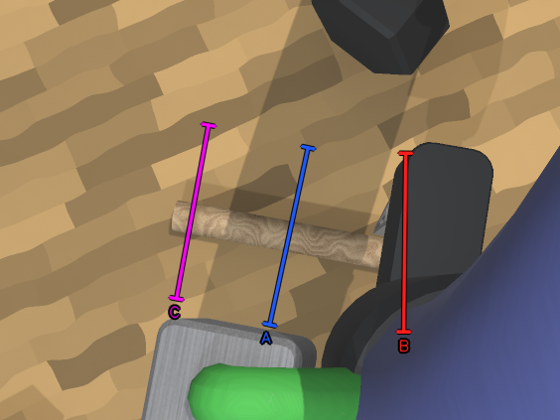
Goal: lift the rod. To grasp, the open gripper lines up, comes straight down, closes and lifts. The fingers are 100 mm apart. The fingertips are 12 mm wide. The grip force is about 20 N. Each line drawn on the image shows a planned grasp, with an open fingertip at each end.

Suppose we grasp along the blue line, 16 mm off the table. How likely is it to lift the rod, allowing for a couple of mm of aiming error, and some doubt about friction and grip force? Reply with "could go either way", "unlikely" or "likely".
unlikely
